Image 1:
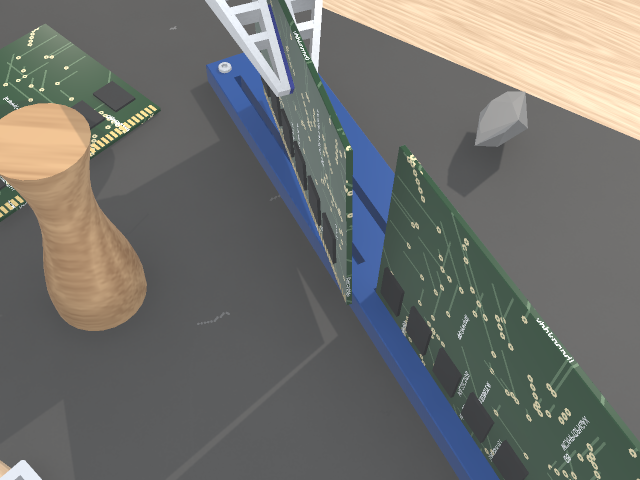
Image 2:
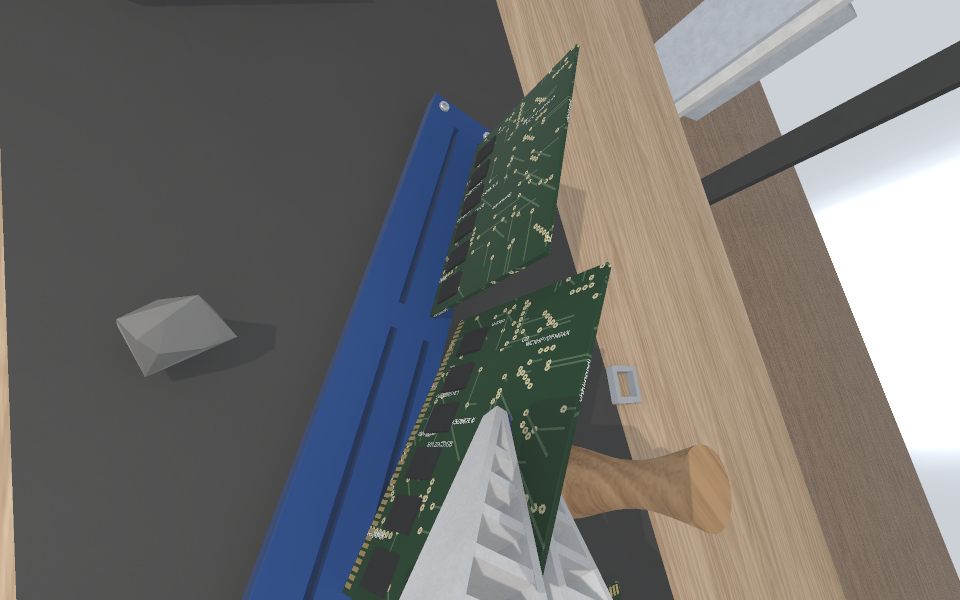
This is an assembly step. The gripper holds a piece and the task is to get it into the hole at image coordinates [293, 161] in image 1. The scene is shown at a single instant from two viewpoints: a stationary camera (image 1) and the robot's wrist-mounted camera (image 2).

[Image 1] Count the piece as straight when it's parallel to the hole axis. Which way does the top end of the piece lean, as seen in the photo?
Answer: Left
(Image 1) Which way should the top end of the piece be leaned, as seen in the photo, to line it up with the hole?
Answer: Right
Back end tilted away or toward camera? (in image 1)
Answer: toward
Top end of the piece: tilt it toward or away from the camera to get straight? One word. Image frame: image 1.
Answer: away
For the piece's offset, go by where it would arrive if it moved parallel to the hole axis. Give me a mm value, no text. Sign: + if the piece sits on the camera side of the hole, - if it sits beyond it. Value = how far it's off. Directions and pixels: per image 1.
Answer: 13
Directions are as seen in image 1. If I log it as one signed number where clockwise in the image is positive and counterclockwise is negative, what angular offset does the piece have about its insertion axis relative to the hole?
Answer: 10°
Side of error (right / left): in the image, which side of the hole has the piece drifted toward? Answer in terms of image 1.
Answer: Right
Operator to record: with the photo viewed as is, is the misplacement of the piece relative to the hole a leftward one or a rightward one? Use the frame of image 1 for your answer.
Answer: Rightward
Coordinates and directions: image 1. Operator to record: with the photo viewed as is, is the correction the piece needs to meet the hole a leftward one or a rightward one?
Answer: Leftward
